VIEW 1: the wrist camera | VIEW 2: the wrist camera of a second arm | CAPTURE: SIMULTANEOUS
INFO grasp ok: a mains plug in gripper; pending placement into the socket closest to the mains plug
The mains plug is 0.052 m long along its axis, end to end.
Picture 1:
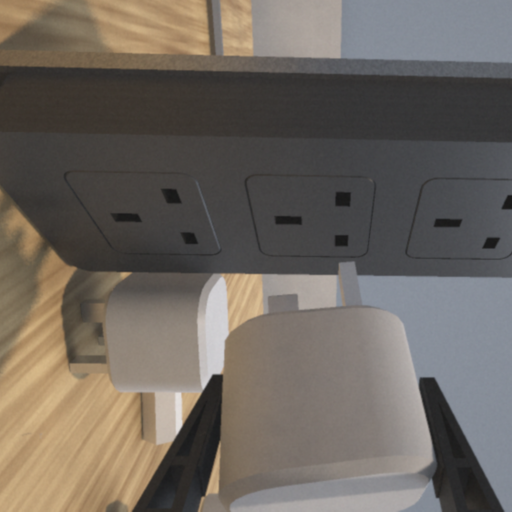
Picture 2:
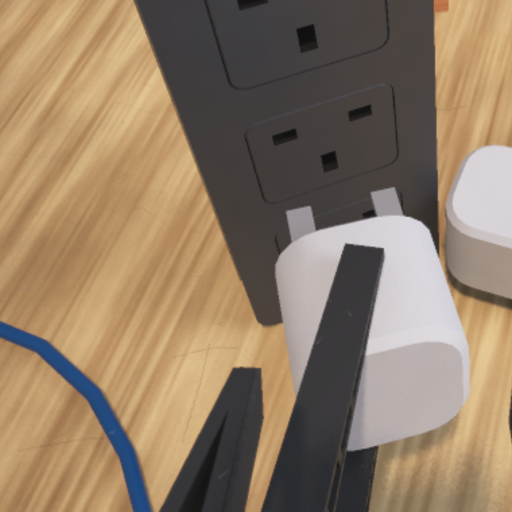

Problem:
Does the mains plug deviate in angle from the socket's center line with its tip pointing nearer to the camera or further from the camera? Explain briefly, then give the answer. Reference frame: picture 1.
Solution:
If it were straight, the mains plug would be seen about 62° from end-on
It's seen about 55° from end-on
Its tail end leans 62 - 55 = 7° nearer to the camera, so its tip points further from the camera
Answer: Further
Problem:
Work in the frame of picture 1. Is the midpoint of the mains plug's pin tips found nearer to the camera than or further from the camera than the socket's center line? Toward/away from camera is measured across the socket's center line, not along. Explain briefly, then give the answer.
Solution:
Picture 1: tip at [310, 295], socket at [312, 220]
Picture 2: tip at [345, 226], socket at [326, 146]
Let g be the gap along the axis, d the offset away from picture 1's camera, and s the offset to the right in picture 1
s ≈ 0.5 mm
In picture 1 it looks 20.7 mm out along the axis: 0.8 g + 0.59 d = 20.7
In picture 2 it looks -3.9 mm across the axis (right is positive): 0.98 d + 0.2 s = -3.9
Solving: g = 28.9 mm, d = -4.1 mm
Answer: Nearer
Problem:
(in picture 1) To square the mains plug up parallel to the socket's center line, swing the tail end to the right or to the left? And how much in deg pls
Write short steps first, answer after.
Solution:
Tip at [310, 295]
50 mm back along its center line: [329, 493]
If it were straight, that would be at [301, 500]
The difference has a component of 27.7 px to the right
At about 4.71 px/mm, that's 27.7 / 4.71 = 5.9 mm
Its tail end leans asin(5.9 / 50) = 7° that way, so its tip points to the left
Answer: 7 deg left
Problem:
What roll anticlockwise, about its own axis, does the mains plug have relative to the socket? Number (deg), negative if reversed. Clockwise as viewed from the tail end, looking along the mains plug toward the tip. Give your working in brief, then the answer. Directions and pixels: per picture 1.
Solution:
Across its tip, its midline runs from [268, 299] to [351, 292]
Matched to the socket, that would run from [268, 299] to [351, 291]
So it's rolled about 1° clockwise
Answer: -1
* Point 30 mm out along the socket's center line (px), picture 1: [308, 306]
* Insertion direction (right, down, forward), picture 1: [0.00, -0.83, 0.56]
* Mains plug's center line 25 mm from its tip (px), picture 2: [364, 301]
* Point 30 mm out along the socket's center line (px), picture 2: [361, 227]
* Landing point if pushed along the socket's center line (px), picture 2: [313, 148]
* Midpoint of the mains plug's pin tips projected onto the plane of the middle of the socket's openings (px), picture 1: [314, 213]
